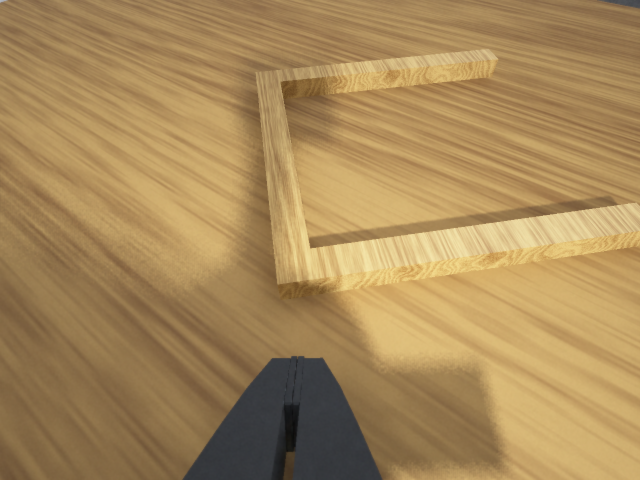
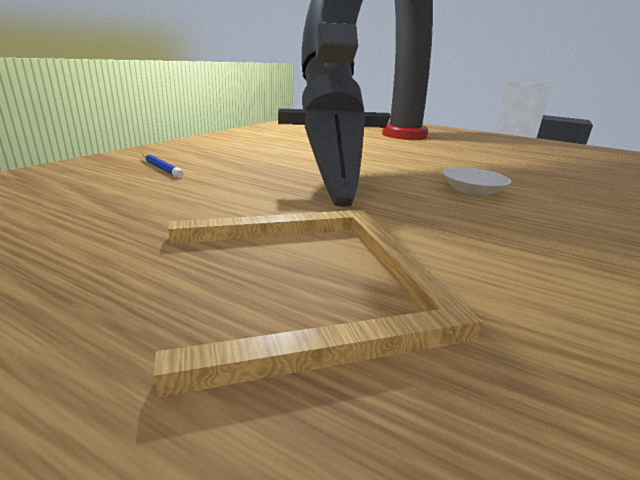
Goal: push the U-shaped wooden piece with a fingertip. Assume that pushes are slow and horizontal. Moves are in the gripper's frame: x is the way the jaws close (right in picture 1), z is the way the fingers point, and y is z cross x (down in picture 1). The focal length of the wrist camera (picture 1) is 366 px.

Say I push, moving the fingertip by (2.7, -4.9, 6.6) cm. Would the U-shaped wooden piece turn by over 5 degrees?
No.
